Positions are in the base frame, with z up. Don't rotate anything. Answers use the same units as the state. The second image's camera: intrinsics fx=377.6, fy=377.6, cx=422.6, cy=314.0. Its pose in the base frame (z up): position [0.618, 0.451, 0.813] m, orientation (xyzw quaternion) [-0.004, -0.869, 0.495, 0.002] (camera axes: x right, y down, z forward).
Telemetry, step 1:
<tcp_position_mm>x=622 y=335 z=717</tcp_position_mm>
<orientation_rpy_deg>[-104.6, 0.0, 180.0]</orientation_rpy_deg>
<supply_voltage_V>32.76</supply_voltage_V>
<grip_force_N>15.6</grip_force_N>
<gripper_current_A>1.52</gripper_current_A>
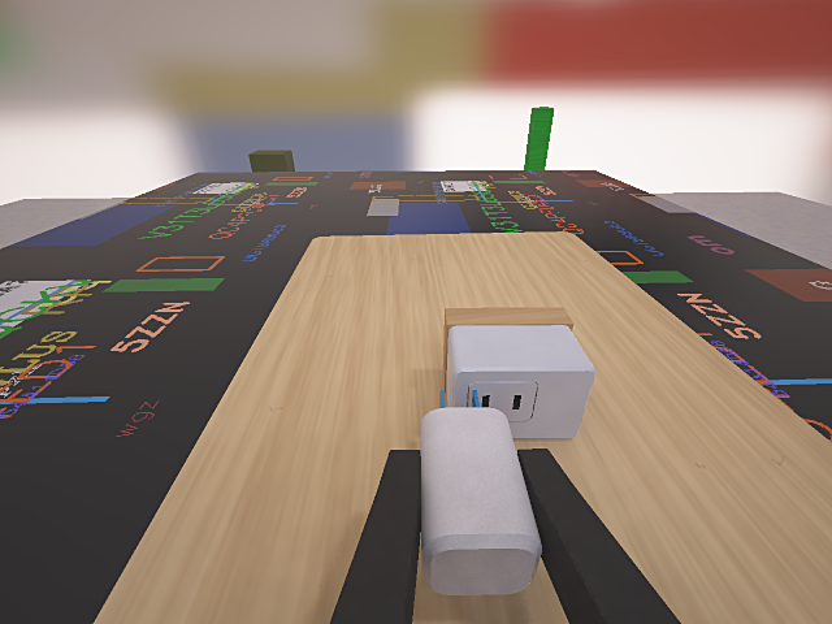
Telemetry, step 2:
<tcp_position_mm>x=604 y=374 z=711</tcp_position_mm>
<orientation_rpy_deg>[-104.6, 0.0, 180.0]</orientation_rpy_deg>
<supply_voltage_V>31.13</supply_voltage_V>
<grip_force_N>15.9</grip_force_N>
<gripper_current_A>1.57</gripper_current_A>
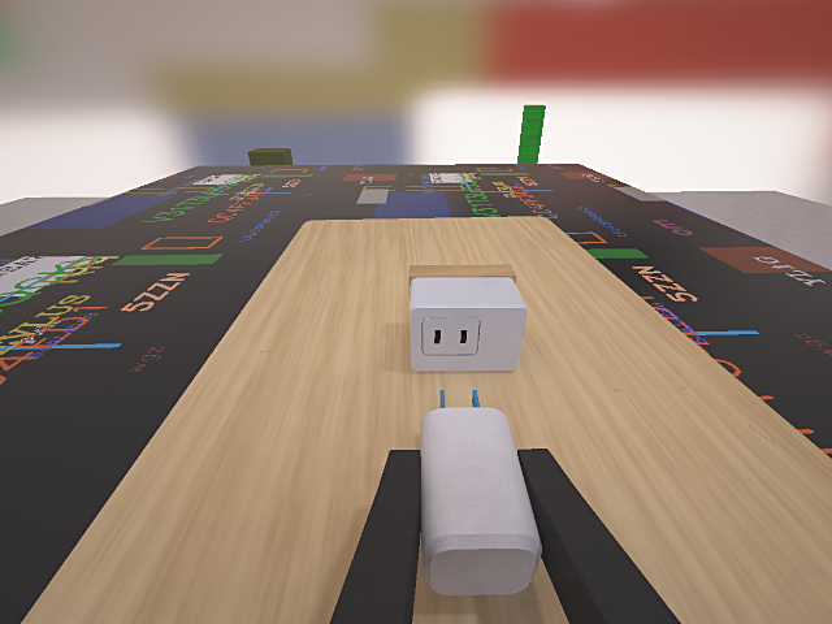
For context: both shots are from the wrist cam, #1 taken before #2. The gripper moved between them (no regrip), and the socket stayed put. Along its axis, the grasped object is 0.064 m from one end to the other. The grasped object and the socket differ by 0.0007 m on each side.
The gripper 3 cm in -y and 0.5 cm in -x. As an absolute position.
x=599 y=344 z=711
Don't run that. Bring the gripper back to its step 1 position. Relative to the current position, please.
x=18 y=-39 z=6
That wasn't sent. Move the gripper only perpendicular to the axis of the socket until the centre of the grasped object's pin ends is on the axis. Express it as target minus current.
x=0 y=0 z=0
